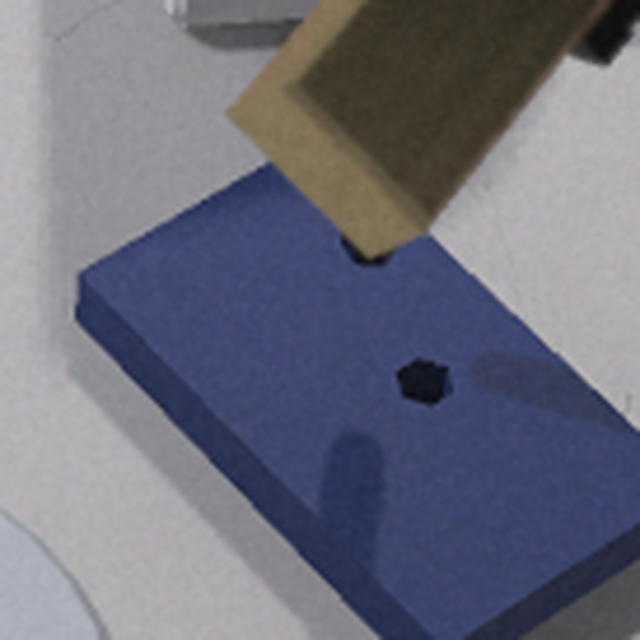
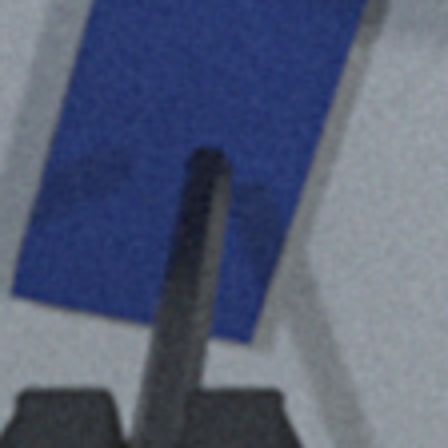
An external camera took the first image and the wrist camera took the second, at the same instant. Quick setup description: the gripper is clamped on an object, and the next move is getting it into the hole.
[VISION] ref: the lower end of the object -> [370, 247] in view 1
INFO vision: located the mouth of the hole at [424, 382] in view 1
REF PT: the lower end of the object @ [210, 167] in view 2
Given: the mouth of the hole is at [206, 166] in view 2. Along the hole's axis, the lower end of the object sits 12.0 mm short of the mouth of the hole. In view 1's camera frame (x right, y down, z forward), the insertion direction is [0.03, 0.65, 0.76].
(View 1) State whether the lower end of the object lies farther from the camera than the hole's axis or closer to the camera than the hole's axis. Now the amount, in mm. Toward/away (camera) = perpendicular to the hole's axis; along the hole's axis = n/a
farther, 3.0 mm
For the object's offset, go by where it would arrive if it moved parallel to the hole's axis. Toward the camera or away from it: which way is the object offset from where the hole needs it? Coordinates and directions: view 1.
Away
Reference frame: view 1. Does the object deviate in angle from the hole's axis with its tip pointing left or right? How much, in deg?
Unclear from this view: somewhere between 16.0 deg left and 16.0 deg right. I'd look again from closer, or from another side.
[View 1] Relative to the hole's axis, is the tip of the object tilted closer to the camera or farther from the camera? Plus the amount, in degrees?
Unclear from this view: probably between 14.0 deg closer and 18.0 deg farther. I'd look again from closer, or from another side.
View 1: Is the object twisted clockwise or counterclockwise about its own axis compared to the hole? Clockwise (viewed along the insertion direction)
counterclockwise
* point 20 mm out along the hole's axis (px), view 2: [209, 278]
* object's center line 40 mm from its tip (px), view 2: [166, 410]
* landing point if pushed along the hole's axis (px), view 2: [208, 107]
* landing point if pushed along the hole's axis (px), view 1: [355, 338]
